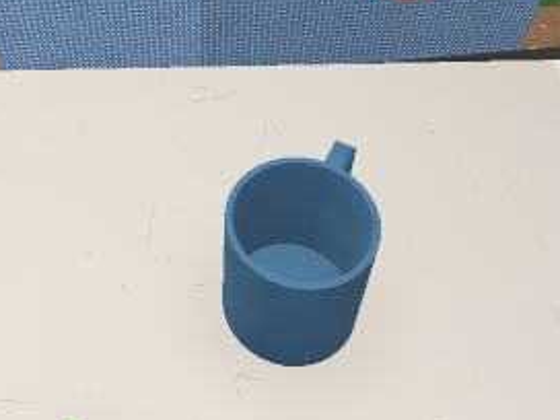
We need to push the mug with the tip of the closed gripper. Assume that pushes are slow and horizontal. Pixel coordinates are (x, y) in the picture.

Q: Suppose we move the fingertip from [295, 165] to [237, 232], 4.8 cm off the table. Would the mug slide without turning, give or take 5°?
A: No
